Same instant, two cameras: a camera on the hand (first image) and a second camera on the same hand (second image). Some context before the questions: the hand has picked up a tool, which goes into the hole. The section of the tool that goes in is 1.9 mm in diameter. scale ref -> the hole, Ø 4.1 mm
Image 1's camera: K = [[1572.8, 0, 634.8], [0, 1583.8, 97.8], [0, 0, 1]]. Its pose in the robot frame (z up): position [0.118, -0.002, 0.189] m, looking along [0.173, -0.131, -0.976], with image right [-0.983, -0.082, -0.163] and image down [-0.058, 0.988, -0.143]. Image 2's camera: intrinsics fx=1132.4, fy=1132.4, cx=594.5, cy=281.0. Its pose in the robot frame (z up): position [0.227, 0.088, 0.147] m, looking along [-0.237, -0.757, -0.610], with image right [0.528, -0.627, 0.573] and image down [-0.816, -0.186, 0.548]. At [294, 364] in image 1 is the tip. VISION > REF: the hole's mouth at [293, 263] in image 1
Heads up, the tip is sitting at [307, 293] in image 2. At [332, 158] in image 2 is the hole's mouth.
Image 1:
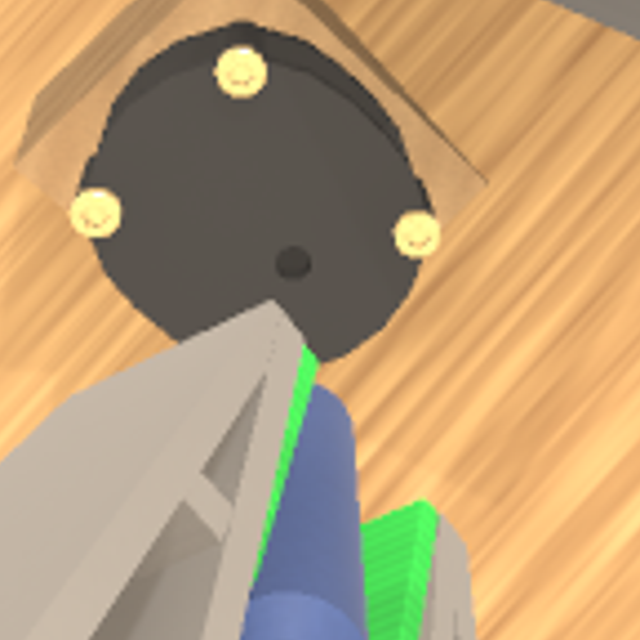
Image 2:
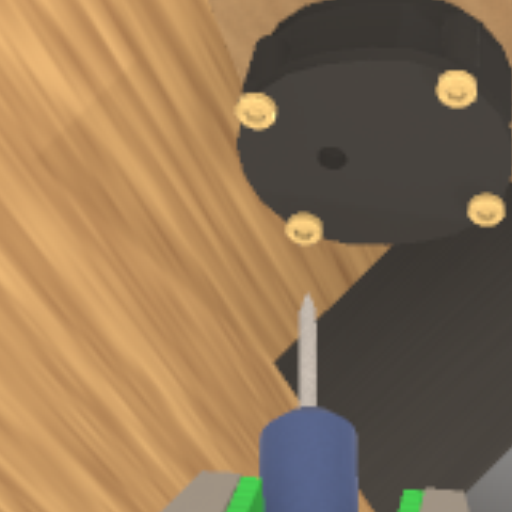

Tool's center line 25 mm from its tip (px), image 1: [290, 457]
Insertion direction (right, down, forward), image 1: [-0.23, -0.27, 0.93]
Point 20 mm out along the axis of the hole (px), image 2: [311, 260]
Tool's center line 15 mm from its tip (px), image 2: [308, 393]
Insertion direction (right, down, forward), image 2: [-0.03, -0.72, 0.69]
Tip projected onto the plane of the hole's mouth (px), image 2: [334, 155]
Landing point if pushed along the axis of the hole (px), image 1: [287, 263]

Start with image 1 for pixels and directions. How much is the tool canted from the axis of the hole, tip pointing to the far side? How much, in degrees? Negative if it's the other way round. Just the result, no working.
8

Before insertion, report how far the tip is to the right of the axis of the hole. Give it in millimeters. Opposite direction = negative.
-1

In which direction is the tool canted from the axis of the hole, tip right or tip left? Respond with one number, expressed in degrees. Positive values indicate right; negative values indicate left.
2

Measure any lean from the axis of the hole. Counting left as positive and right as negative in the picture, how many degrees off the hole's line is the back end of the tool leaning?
2°
